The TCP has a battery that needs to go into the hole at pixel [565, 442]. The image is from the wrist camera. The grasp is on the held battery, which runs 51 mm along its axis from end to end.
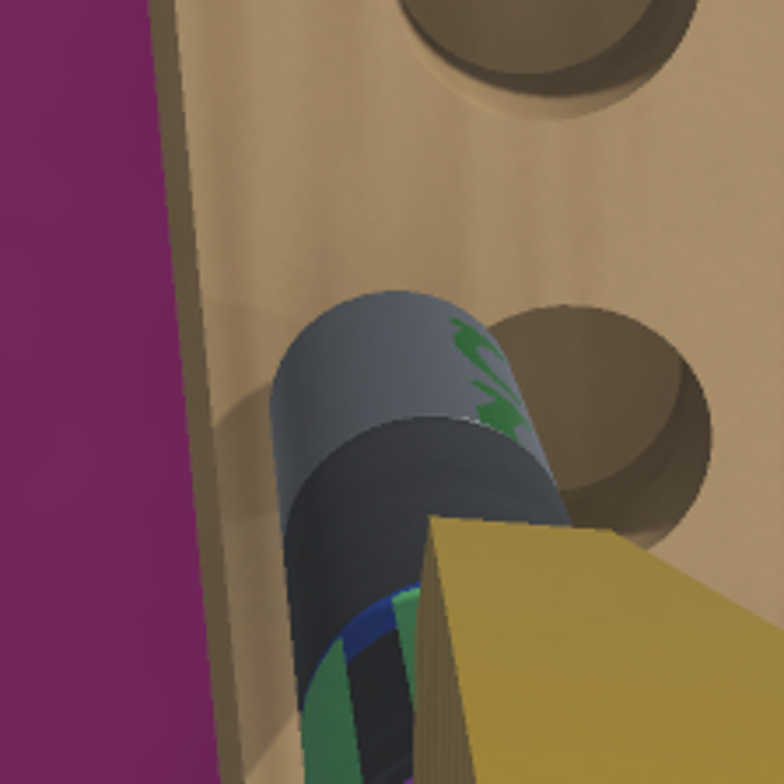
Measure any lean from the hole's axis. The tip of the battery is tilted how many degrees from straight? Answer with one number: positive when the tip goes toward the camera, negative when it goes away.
+2°

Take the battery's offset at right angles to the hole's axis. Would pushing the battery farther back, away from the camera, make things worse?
No

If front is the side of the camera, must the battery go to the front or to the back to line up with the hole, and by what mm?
To the back, 5 mm.

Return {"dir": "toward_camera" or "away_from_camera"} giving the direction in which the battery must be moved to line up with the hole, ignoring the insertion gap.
{"dir": "away_from_camera"}

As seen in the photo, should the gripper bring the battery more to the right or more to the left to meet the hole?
It should bring it more to the right.

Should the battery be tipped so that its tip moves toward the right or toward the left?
Its tip should move toward the right.

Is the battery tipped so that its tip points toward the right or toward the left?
Its tip points toward the left.
